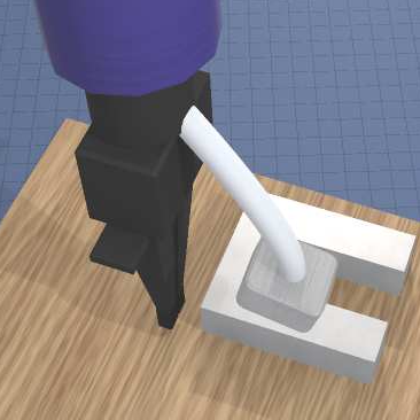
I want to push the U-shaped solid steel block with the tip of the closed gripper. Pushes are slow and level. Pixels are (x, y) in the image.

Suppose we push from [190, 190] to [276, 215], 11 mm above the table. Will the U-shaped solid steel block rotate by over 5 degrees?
Yes

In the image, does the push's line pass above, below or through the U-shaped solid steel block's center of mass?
Above it

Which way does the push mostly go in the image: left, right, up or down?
right
